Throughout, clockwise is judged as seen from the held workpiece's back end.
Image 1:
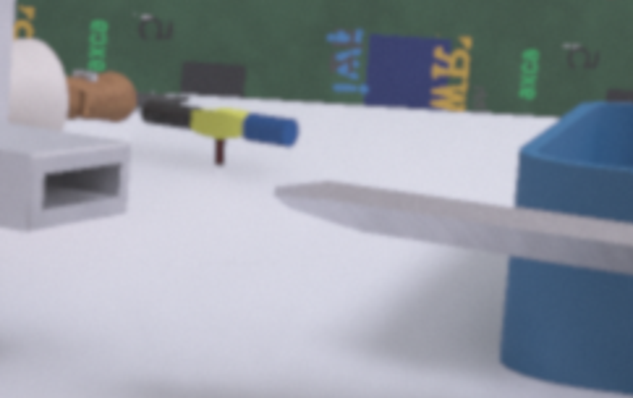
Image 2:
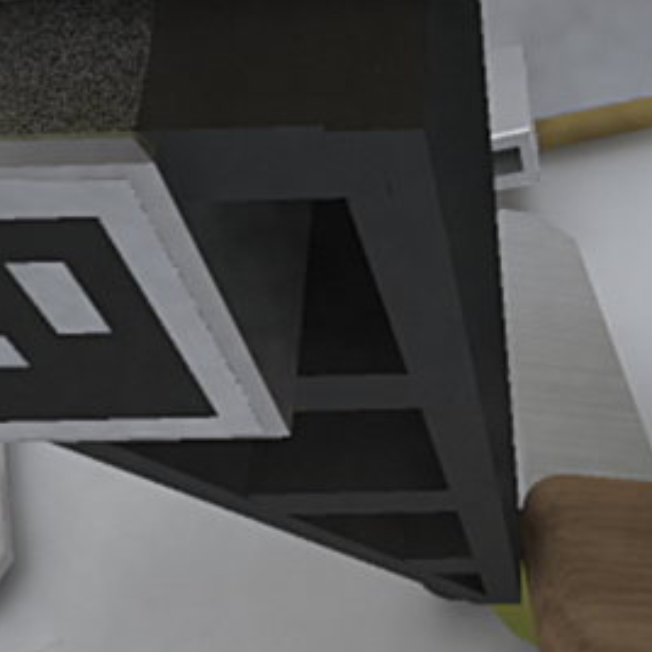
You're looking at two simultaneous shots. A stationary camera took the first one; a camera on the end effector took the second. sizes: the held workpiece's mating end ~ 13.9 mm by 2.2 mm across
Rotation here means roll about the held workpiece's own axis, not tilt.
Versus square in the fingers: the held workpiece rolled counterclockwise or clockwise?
clockwise
